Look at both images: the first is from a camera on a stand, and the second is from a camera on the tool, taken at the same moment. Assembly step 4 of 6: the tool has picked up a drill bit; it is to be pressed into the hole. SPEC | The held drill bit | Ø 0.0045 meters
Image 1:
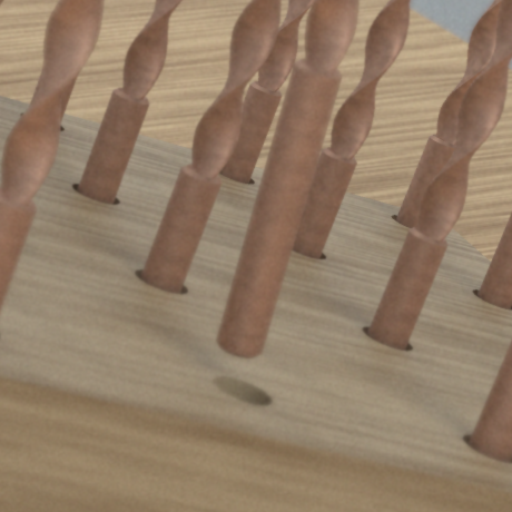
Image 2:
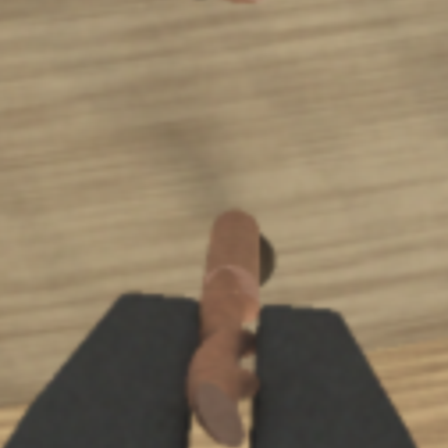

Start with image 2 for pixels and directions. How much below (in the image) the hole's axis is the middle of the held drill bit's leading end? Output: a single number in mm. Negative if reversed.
-3.0
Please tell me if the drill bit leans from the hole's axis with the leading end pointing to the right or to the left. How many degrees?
6° right
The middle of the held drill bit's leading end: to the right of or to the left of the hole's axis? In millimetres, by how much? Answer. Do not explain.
1.0 mm left
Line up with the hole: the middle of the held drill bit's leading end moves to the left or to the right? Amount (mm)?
1.0 mm right
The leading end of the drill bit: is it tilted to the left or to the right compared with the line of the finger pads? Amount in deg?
0°
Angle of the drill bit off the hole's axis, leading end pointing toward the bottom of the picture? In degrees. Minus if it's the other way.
-1
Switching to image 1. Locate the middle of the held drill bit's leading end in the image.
[237, 350]
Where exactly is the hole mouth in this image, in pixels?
[242, 390]
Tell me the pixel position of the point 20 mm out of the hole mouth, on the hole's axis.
[319, 196]
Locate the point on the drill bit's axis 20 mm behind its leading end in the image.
[294, 152]
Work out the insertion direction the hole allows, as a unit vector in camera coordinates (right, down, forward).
[-0.34, 0.91, 0.24]
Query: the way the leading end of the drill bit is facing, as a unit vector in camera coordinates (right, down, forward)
[-0.25, 0.93, 0.28]
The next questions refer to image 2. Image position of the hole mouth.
[243, 260]
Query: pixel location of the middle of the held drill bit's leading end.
[235, 233]
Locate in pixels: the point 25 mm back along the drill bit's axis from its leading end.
[231, 286]
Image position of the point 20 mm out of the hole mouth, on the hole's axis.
[264, 300]
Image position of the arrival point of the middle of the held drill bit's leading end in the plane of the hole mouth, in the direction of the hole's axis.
[233, 229]
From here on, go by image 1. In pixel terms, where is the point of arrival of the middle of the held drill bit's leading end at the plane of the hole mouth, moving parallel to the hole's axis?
[227, 376]
